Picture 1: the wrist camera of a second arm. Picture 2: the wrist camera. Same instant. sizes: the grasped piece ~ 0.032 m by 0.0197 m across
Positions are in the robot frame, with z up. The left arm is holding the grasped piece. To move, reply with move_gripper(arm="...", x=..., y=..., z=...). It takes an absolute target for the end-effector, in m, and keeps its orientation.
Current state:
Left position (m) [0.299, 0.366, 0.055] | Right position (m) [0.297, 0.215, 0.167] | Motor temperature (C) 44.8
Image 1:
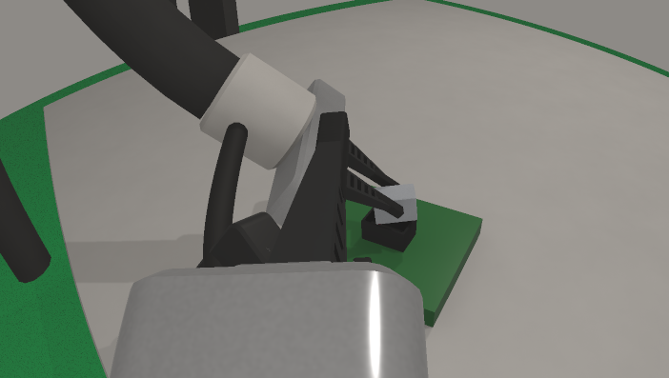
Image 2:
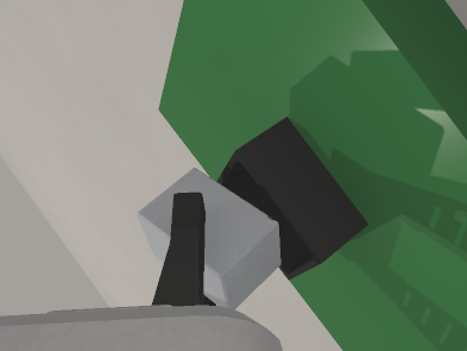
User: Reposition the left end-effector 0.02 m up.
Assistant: move_gripper(arm="left", x=0.299, y=0.366, z=0.075)
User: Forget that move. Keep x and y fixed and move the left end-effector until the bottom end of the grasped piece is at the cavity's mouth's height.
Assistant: move_gripper(arm="left", x=0.299, y=0.366, z=0.050)
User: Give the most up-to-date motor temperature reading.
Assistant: 44.8 C
